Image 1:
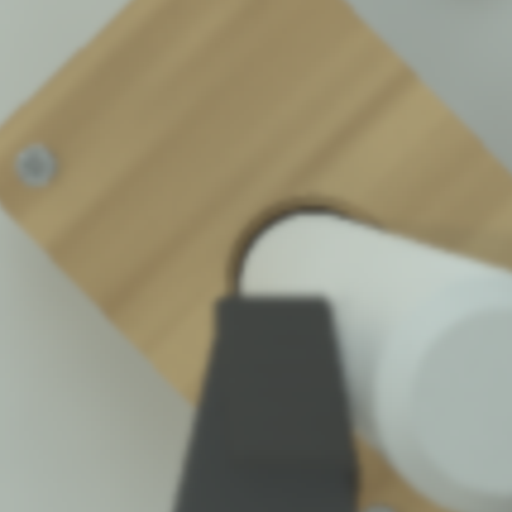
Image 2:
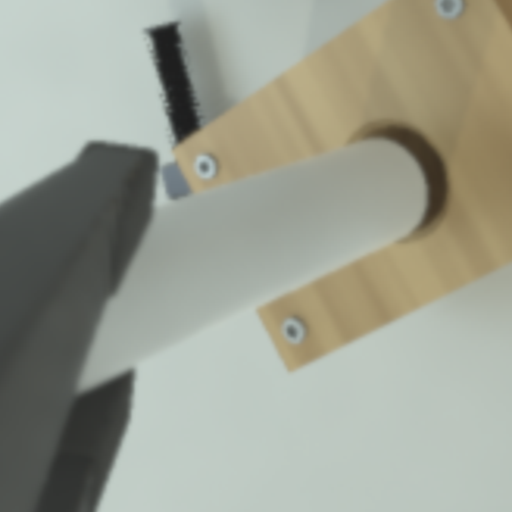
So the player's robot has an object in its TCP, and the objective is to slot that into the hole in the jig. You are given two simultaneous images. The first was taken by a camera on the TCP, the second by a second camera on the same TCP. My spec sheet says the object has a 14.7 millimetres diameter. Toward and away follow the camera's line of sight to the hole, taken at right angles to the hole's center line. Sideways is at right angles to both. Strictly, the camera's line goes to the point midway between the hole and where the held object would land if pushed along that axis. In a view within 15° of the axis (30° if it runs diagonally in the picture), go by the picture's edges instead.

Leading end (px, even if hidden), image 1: (312, 286)
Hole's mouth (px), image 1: (314, 284)
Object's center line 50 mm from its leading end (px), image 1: (410, 345)
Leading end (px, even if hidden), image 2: (385, 187)
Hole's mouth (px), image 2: (393, 181)
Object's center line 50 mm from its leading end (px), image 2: (172, 271)
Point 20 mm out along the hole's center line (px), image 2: (322, 215)
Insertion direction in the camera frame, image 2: [0.55, -0.14, 0.82]
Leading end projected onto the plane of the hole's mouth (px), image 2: (393, 183)
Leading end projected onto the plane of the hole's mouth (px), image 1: (310, 284)

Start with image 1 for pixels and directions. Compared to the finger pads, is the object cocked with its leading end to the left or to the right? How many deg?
Left, 2.8°

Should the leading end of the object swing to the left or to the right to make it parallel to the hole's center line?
Right

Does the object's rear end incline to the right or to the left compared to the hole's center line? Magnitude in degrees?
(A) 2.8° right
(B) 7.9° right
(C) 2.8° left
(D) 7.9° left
A

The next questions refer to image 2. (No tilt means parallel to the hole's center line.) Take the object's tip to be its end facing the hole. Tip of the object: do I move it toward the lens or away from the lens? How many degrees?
Toward the lens, 1.7°

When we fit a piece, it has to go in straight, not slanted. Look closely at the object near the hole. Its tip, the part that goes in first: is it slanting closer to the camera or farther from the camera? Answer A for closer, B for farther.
B
